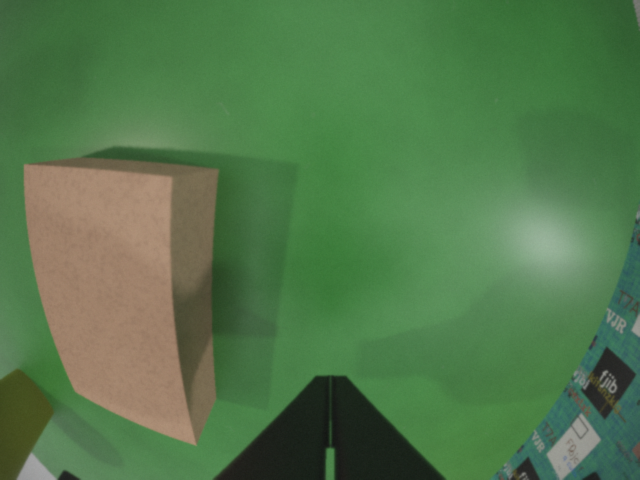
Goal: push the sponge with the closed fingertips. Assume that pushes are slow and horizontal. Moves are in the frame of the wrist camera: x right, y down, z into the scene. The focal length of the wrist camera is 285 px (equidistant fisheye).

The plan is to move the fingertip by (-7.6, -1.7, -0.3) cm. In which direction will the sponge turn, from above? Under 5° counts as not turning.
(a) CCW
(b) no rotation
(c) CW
b
